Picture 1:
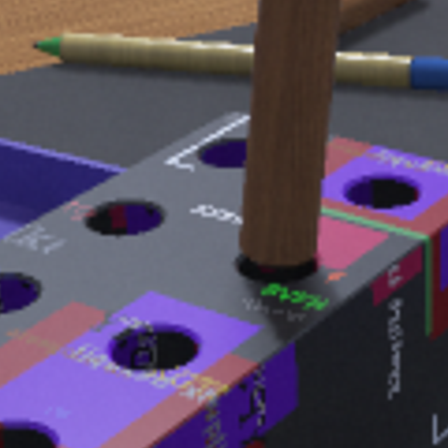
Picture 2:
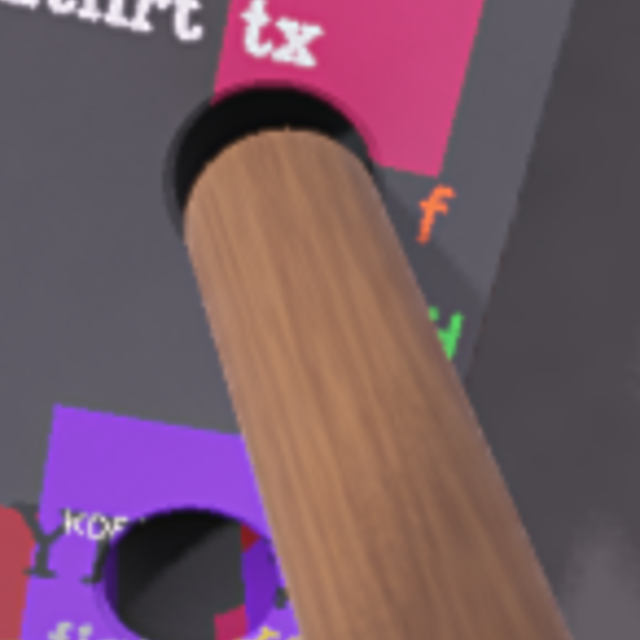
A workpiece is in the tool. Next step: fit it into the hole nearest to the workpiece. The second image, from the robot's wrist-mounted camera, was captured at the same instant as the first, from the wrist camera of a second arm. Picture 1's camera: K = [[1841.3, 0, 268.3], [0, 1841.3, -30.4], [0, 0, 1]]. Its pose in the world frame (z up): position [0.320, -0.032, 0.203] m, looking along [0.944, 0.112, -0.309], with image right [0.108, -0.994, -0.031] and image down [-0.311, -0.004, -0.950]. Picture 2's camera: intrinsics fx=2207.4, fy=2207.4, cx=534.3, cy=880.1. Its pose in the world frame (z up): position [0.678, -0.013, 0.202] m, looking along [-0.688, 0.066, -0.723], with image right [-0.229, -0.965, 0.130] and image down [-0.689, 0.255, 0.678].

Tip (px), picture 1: [277, 254]
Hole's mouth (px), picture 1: [278, 262]
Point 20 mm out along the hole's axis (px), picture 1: [274, 157]
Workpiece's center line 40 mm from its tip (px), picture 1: [296, 43]
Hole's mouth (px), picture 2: [275, 187]
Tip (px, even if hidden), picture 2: [280, 214]
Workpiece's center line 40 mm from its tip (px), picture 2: [395, 532]
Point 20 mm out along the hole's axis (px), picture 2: [289, 329]
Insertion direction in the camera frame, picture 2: [-0.13, -0.68, 0.72]
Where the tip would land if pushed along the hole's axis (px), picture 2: [279, 200]
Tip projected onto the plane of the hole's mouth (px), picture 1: [277, 265]
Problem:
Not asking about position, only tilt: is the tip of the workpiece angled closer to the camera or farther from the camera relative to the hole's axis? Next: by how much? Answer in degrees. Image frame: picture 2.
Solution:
Closer, 0.2 degrees
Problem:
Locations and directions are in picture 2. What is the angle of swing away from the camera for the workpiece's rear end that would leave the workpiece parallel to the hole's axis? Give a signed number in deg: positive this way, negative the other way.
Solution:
-0.2
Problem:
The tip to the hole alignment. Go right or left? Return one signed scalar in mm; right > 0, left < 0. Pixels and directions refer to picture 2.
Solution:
-0.2
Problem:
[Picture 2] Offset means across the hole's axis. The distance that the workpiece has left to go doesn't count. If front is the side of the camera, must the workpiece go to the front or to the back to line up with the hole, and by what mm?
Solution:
To the front, 1.0 mm.
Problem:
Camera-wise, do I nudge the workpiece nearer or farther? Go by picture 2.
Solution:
nearer
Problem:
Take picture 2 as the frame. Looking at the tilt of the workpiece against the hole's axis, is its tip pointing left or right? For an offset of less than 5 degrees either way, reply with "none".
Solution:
Left
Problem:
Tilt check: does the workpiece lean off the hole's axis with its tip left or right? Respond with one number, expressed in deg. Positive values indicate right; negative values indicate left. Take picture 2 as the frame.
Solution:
-6.7
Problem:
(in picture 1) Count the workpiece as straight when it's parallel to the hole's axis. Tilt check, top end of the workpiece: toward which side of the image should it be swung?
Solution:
Left
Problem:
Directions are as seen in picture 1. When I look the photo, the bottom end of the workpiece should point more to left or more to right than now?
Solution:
right
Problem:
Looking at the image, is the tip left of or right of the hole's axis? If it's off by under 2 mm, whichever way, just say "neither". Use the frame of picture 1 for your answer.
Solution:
neither
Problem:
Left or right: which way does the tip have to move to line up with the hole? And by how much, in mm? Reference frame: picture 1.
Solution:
Right, 0.2 mm
